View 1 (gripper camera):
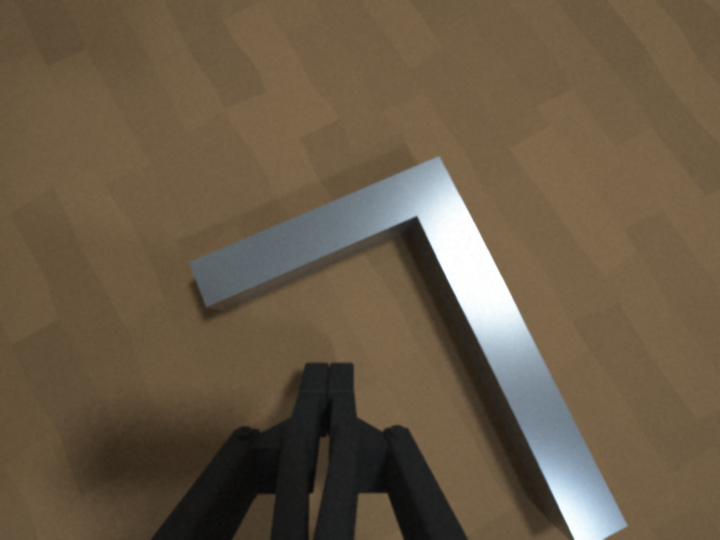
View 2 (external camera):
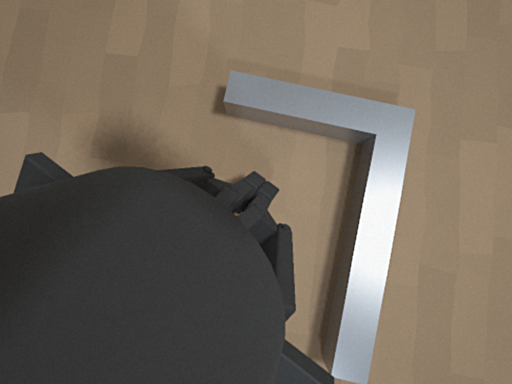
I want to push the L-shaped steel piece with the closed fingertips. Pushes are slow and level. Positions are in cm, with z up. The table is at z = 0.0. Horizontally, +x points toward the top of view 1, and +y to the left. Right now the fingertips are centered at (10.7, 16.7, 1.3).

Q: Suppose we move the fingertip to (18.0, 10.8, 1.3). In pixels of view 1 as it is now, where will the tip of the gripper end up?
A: (469, 207)

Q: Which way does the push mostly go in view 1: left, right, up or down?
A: up

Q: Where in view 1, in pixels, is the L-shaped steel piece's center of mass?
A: (424, 303)

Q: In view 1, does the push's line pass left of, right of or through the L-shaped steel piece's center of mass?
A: Left of it

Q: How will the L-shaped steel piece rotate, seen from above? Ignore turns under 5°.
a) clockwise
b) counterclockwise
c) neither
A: a
